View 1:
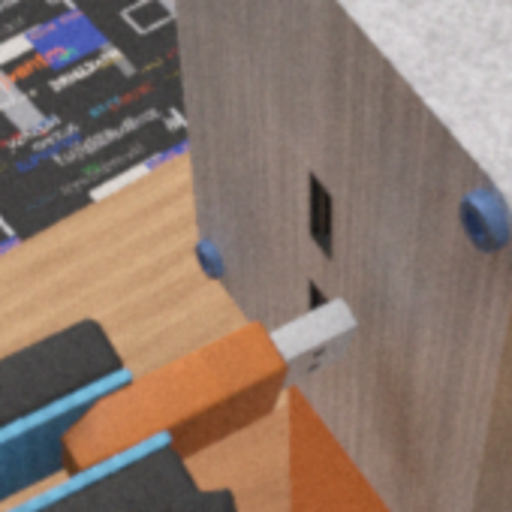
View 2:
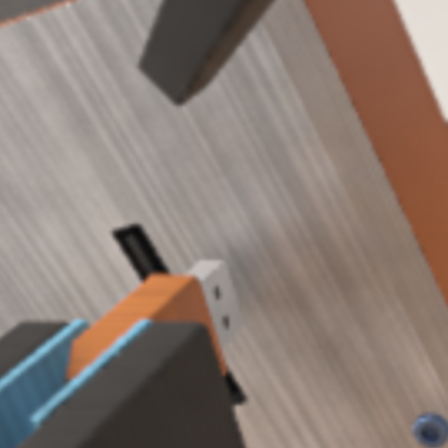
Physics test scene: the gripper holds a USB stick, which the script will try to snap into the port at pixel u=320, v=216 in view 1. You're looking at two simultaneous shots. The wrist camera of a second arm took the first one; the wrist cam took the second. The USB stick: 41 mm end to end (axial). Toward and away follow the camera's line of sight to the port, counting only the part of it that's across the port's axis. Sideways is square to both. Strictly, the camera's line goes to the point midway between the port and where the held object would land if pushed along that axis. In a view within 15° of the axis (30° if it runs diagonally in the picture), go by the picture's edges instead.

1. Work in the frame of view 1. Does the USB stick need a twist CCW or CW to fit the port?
It needs a 15° twist CCW.
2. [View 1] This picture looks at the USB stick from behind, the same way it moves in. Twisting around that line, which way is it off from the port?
Clockwise.
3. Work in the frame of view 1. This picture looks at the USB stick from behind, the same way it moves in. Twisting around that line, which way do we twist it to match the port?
Counterclockwise.
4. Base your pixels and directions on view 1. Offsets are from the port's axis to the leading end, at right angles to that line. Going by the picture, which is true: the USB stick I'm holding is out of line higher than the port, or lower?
lower
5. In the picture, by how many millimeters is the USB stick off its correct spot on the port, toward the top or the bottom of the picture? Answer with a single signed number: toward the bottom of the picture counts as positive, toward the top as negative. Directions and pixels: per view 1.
+14.5 mm
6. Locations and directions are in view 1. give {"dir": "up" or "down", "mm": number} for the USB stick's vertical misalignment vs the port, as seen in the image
{"dir": "down", "mm": 14.5}
